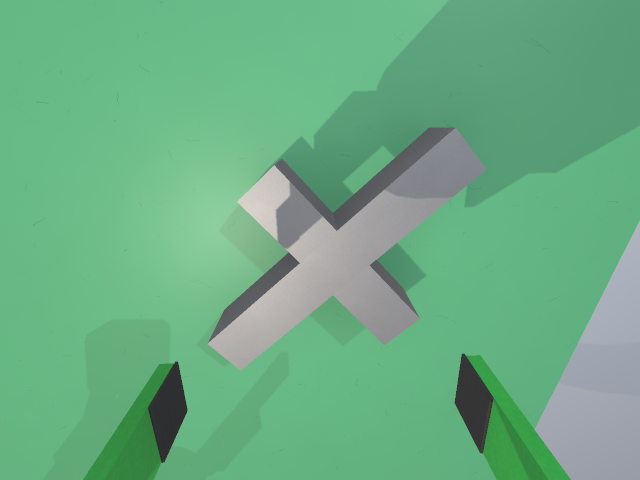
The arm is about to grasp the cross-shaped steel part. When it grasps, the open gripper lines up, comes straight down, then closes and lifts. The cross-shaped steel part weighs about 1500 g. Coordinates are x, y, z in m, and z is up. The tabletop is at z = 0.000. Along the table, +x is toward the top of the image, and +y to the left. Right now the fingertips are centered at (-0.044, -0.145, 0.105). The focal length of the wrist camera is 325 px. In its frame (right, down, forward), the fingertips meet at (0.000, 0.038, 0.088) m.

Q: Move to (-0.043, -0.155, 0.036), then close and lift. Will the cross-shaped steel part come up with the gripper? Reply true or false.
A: false
